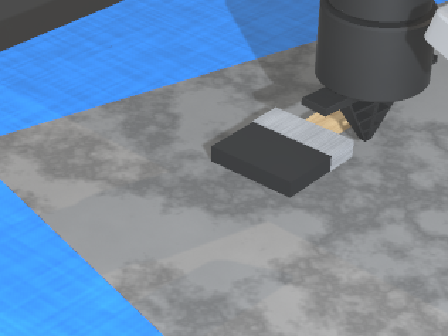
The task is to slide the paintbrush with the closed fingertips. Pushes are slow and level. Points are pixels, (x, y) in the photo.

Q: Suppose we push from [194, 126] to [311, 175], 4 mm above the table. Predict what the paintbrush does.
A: It slides, and turns counterclockwise by about 35° (seen from above).
